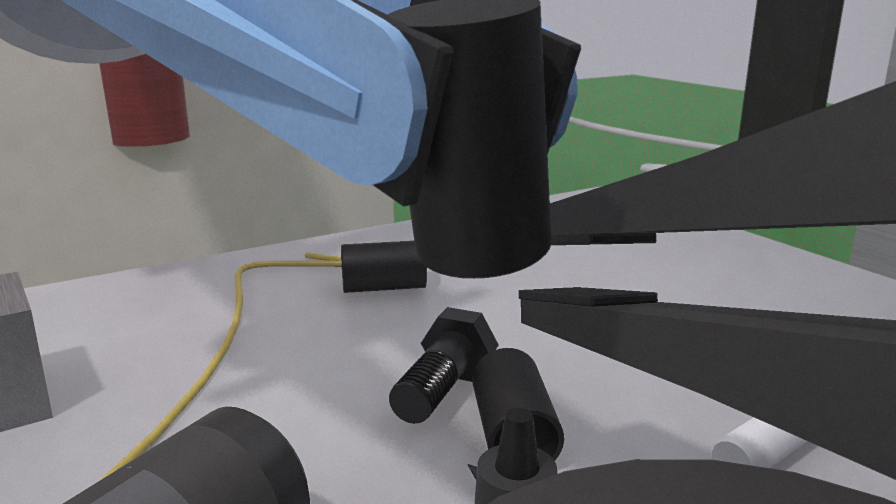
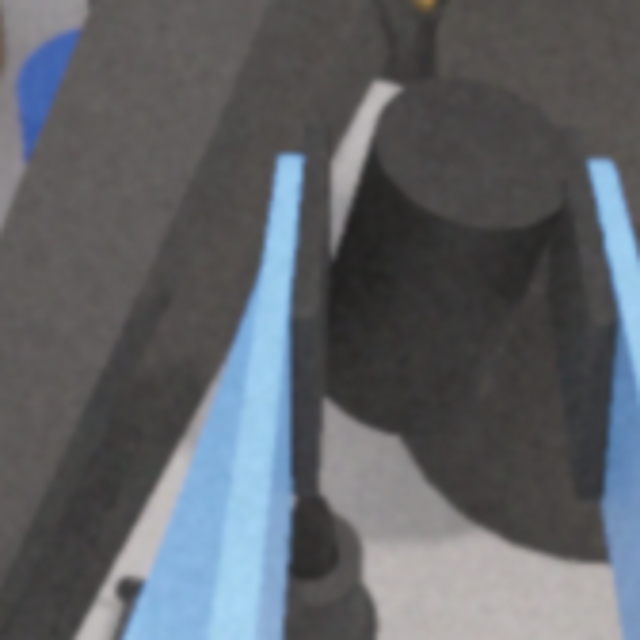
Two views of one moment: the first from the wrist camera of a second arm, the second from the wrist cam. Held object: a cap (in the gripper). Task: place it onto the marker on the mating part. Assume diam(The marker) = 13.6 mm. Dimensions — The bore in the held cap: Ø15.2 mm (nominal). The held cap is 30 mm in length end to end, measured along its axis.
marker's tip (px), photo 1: [519, 414]
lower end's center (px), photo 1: [483, 246]
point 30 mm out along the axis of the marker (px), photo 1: [526, 224]
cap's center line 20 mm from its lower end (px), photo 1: [469, 97]
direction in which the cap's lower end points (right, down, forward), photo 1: [0.10, 0.89, 0.45]
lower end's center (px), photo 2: [396, 361]
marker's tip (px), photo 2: [311, 508]
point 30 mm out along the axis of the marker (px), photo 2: [321, 335]
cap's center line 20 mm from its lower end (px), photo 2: [445, 226]
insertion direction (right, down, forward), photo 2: [-0.04, 0.76, 0.65]
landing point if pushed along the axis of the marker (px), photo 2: [380, 522]
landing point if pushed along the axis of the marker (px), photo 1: [479, 431]

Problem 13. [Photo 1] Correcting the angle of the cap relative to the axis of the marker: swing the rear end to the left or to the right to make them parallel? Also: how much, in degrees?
5° right

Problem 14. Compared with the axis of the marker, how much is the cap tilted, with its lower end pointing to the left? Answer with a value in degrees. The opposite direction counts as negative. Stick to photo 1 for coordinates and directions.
-5

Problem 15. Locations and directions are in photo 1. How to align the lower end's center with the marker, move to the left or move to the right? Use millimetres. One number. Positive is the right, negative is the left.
6

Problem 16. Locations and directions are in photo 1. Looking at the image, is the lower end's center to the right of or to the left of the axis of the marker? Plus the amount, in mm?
6 mm left

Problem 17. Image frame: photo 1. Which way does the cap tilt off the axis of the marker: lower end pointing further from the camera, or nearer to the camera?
further

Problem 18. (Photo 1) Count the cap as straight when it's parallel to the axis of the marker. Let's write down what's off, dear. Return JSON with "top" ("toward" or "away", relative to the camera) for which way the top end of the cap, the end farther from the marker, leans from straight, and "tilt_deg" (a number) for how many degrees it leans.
{"top": "toward", "tilt_deg": 7}

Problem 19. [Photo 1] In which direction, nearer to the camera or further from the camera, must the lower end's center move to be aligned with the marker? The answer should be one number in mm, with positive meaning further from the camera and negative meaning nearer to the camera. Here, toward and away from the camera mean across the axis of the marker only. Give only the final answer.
5

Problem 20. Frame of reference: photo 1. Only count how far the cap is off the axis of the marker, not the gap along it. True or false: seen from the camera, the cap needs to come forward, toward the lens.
False

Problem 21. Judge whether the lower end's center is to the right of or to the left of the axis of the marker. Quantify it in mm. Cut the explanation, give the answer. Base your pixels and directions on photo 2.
7 mm right

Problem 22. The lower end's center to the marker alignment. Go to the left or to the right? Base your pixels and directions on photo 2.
left
